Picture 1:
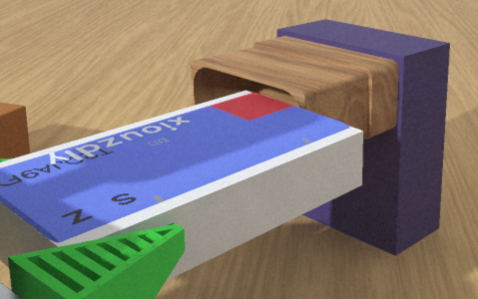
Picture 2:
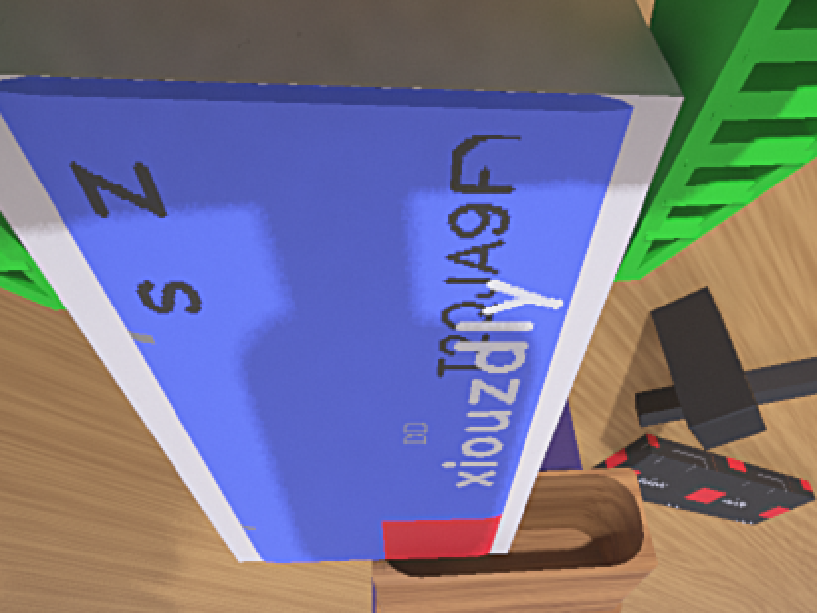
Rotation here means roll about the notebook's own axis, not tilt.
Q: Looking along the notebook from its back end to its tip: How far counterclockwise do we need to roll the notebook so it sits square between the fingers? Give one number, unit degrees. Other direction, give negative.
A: +2.0
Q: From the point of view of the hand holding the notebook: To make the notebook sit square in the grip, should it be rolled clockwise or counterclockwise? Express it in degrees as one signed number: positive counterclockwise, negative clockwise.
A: +2.0
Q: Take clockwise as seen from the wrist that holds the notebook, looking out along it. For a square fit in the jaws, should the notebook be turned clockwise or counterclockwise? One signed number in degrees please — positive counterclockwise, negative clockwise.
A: +2.0
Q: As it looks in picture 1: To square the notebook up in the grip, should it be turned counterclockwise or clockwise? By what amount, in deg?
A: counterclockwise, 2.0°
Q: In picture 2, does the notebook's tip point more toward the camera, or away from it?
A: away
